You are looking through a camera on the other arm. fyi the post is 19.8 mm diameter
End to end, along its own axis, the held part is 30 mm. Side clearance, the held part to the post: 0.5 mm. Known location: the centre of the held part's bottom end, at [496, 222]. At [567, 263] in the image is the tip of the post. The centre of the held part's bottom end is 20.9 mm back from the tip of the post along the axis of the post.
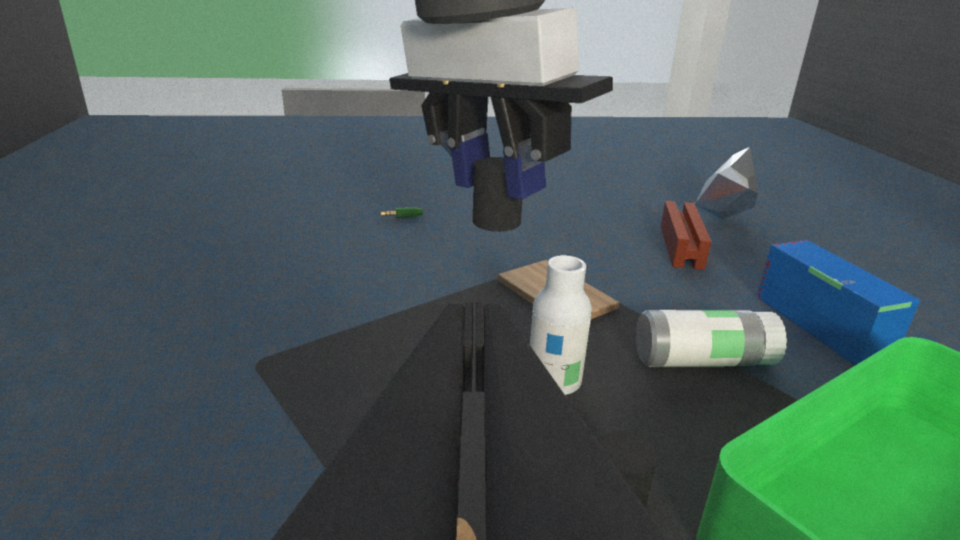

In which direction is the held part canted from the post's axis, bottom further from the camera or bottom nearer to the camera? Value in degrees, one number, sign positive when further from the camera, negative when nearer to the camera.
0
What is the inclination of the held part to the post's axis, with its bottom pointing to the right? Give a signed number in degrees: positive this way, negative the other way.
0
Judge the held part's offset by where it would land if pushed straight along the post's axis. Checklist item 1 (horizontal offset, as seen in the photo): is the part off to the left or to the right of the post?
Left
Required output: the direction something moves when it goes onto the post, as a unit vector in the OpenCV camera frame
[-0.03, 0.89, 0.46]
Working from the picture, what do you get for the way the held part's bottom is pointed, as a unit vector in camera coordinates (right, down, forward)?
[-0.03, 0.89, 0.46]
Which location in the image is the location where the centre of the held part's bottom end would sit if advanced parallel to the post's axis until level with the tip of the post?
[494, 259]
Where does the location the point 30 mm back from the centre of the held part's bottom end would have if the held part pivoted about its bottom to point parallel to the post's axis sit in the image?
[499, 165]
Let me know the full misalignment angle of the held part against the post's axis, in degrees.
0 deg
